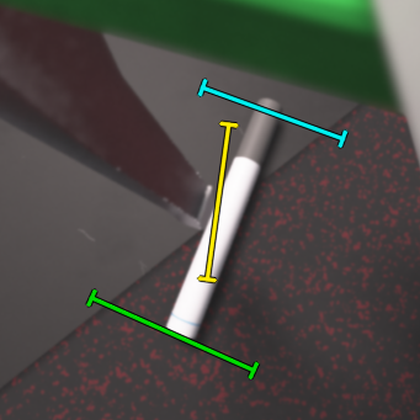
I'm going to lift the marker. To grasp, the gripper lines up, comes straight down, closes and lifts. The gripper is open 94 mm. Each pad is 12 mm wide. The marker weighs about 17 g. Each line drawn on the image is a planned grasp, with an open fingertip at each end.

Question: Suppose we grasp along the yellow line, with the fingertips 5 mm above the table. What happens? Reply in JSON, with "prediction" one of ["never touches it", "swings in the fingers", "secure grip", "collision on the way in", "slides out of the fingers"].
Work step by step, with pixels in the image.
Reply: Open fingertips: (207, 279) and (228, 124)
Way in: a finger hits the marker at (200, 280).
Answer: {"prediction": "collision on the way in"}
